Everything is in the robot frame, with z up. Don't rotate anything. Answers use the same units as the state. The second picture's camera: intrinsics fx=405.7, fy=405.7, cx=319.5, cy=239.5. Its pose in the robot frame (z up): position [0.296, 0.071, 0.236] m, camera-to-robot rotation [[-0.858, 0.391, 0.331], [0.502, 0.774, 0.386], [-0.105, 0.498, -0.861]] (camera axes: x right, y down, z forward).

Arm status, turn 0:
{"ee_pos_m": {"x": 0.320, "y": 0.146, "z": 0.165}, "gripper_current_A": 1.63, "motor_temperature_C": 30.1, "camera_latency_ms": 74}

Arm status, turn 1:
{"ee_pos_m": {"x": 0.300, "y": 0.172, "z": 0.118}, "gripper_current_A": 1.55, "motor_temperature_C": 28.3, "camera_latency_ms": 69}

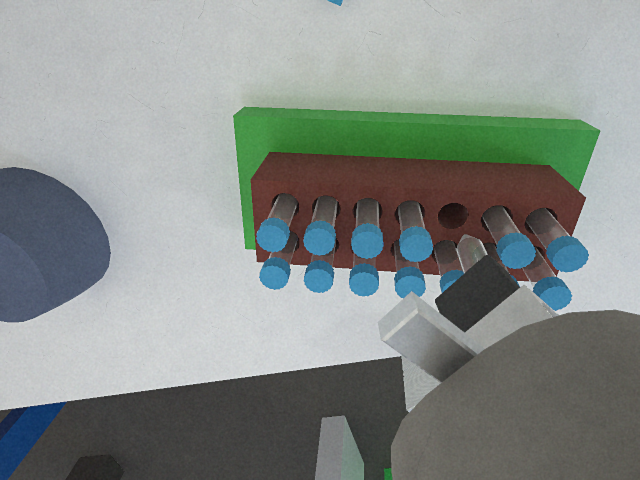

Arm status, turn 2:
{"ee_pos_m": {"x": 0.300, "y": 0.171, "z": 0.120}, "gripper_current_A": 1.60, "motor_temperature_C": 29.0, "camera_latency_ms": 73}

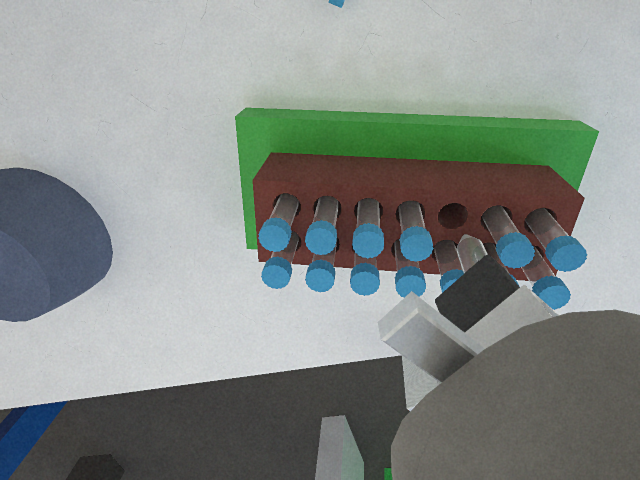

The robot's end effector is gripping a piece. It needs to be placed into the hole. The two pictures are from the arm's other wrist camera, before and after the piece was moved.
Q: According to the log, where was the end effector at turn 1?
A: {"x": 0.300, "y": 0.172, "z": 0.118}

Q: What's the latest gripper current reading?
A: 1.60 A

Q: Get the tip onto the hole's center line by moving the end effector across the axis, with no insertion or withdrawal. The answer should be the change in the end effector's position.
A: {"x": 0.002, "y": 0.000, "z": 0.000}
